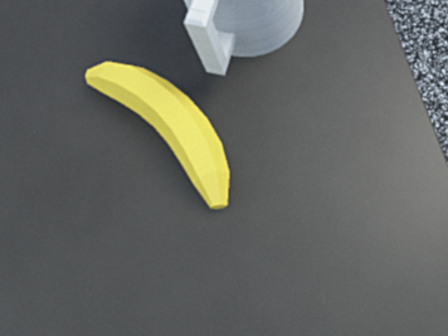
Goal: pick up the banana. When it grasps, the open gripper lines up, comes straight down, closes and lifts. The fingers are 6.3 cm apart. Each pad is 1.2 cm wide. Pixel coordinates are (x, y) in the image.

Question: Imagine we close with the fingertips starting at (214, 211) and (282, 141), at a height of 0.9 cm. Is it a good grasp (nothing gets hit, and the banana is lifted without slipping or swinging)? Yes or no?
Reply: No
